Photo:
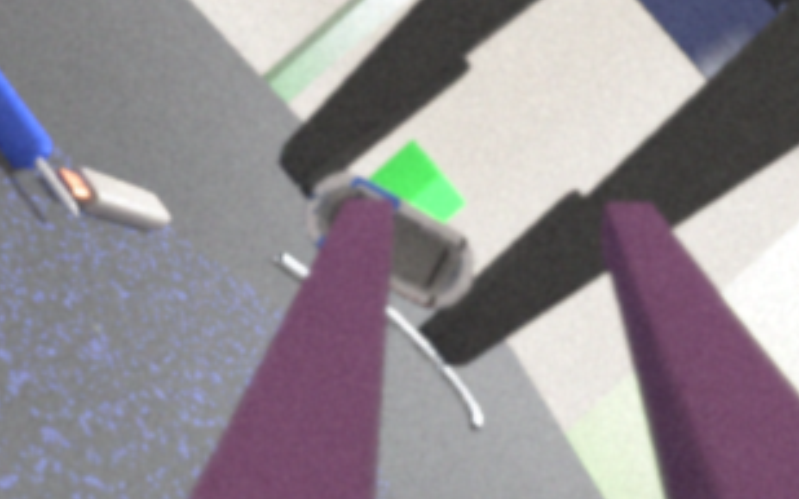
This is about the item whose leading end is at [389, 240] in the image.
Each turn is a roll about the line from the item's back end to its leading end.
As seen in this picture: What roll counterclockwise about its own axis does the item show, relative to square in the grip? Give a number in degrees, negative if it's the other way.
20.7
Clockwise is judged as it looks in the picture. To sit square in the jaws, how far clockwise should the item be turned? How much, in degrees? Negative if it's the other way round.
20.7
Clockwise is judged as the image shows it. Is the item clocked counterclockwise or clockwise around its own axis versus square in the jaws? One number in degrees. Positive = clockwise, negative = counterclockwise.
-20.7
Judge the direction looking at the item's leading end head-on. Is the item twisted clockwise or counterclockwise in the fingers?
counterclockwise
